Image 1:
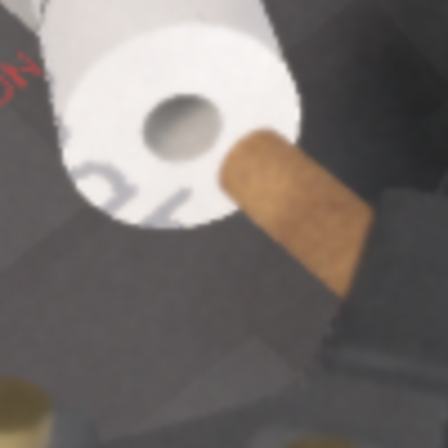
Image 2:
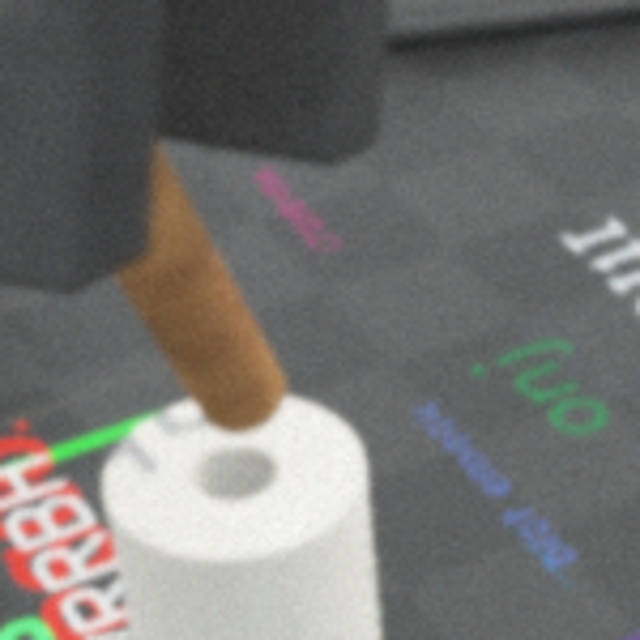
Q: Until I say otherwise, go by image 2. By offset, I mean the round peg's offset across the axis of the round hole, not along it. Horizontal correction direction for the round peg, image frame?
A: left
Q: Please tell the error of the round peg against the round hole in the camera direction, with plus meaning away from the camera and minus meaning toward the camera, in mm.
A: -3.9 mm
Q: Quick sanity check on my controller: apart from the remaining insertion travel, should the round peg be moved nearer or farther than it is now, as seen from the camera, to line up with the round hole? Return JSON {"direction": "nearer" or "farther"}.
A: {"direction": "farther"}
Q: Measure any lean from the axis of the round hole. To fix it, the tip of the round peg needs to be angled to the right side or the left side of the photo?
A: It needs to be angled to the left side.
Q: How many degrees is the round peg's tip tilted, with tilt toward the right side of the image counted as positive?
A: 12.0°
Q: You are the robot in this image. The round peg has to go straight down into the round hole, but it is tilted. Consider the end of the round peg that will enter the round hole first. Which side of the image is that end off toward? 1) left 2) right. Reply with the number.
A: 2
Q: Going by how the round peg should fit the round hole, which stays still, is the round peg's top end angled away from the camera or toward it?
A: The top end is angled 22.7 degrees toward the camera.
